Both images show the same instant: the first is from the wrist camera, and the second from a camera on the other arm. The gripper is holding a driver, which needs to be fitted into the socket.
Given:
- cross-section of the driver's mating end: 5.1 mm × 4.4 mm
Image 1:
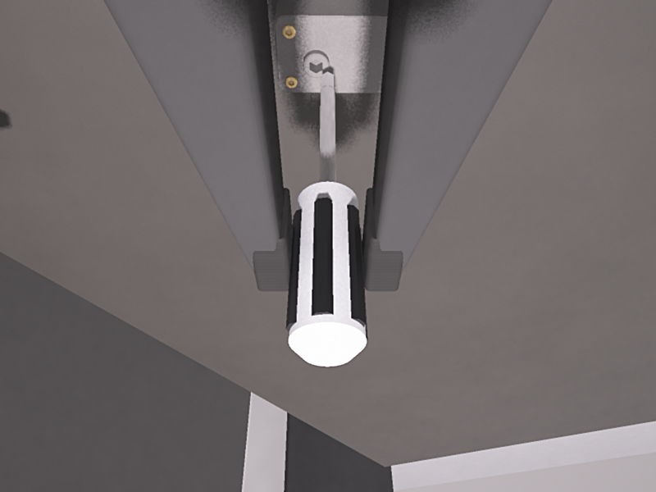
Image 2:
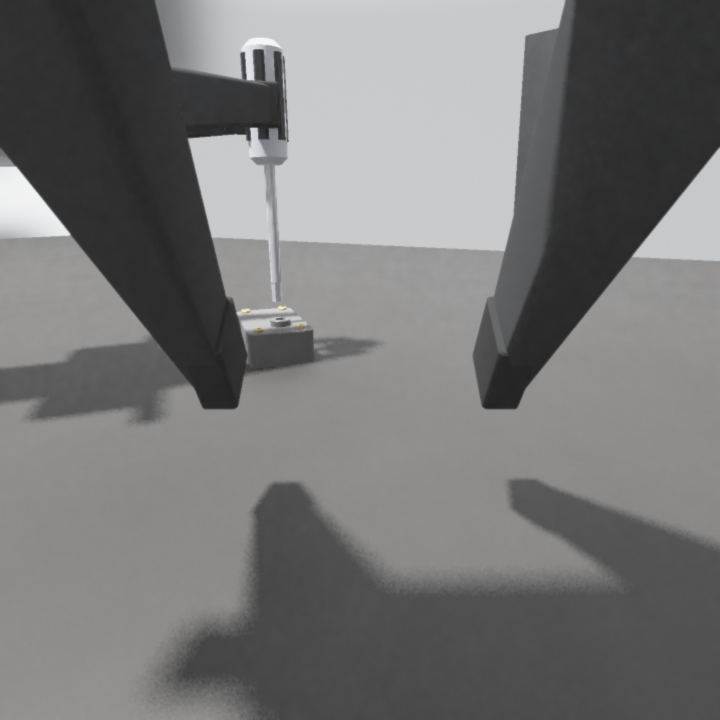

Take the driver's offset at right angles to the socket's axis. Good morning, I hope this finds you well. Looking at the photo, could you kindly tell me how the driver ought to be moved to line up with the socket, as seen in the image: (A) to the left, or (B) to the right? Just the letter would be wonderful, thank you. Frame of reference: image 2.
B
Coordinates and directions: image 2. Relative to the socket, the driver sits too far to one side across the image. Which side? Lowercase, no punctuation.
left
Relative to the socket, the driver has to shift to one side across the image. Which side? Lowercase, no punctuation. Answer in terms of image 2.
right
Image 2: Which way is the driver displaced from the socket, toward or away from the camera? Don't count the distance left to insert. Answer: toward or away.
away
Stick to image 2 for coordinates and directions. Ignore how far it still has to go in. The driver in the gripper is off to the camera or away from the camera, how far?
Away from the camera, 4 mm.
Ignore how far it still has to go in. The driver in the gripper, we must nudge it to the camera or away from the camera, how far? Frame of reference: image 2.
To the camera, 4 mm.
